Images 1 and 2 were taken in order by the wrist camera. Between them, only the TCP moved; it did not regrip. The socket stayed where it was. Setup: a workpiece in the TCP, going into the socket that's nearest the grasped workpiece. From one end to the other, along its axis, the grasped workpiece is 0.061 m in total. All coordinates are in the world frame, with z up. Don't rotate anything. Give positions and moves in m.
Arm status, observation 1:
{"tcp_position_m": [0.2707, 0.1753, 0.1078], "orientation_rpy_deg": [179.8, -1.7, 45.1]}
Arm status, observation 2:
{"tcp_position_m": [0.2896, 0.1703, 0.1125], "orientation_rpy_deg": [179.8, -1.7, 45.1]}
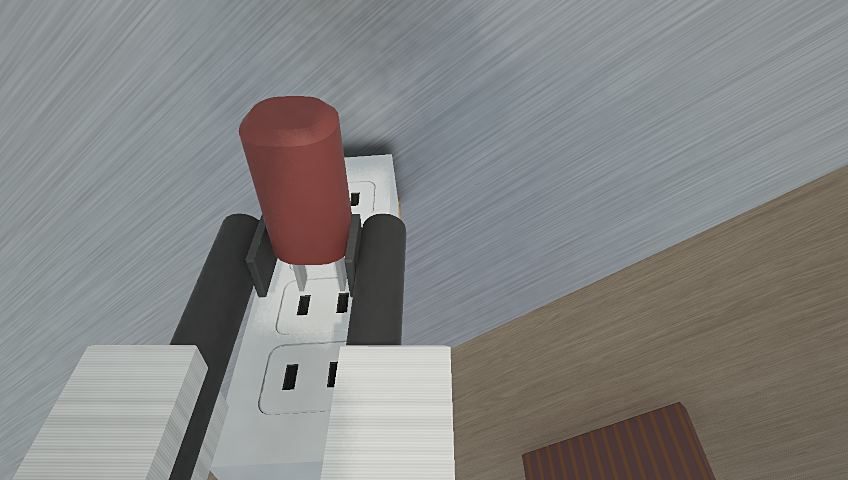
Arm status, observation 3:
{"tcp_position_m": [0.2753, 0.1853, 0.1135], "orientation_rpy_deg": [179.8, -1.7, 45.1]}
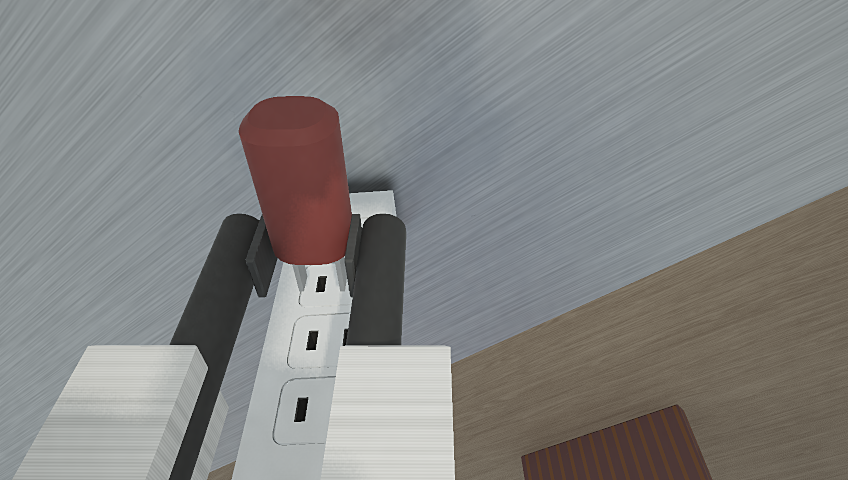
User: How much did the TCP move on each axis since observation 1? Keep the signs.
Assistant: [0.0046, 0.0100, 0.0057]
